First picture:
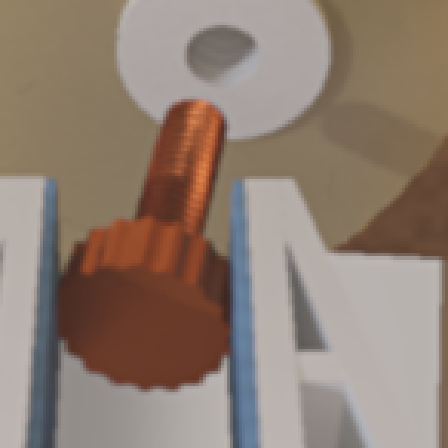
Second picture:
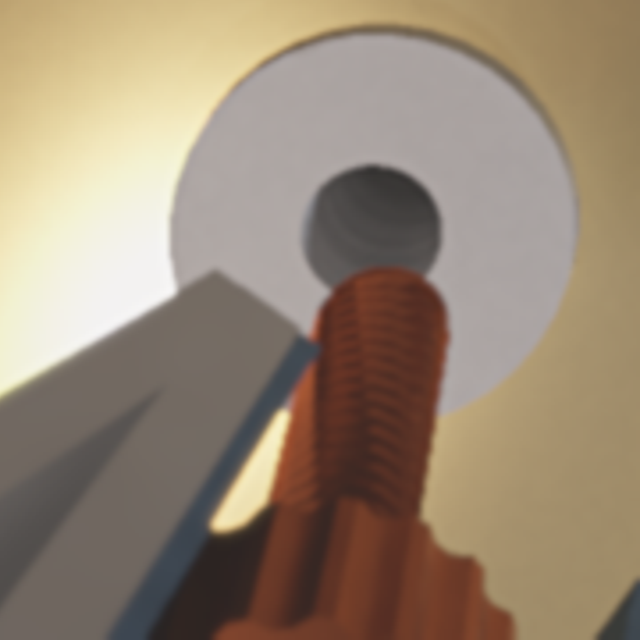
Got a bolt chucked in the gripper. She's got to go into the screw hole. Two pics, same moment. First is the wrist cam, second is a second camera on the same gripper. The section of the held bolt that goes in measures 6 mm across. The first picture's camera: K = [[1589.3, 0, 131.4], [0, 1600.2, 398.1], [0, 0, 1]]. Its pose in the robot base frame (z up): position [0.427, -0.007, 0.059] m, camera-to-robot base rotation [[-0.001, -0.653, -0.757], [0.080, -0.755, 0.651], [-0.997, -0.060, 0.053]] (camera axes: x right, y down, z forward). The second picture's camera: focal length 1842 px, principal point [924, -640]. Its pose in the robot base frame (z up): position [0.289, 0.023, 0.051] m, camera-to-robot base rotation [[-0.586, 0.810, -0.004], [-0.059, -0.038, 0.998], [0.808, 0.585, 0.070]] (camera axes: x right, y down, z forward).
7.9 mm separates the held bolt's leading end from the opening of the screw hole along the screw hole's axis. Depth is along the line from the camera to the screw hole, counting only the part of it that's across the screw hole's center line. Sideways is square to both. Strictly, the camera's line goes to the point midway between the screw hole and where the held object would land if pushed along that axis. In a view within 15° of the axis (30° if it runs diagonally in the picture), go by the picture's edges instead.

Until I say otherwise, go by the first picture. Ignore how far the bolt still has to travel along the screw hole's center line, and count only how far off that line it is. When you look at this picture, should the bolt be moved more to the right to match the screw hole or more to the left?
right

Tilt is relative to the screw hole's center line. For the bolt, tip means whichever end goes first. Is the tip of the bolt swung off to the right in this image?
Yes.

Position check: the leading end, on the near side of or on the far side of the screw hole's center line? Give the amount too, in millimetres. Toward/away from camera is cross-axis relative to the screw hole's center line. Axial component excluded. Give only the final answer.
far side, 1 mm

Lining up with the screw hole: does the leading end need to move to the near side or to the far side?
near side
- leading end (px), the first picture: [195, 123]
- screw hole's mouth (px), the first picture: [222, 56]
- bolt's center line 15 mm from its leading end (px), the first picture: [164, 241]
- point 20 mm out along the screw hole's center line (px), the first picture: [212, 207]
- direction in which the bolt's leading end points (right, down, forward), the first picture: [0.20, -0.75, 0.64]
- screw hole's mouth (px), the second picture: [371, 233]
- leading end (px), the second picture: [383, 326]
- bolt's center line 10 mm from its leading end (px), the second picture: [348, 486]
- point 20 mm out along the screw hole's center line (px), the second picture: [242, 509]
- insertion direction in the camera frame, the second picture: [-0.06, -0.04, 1.00]
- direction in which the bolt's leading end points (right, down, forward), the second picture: [-0.16, -0.10, 0.98]
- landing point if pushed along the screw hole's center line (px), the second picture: [421, 233]
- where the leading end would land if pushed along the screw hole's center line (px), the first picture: [200, 67]
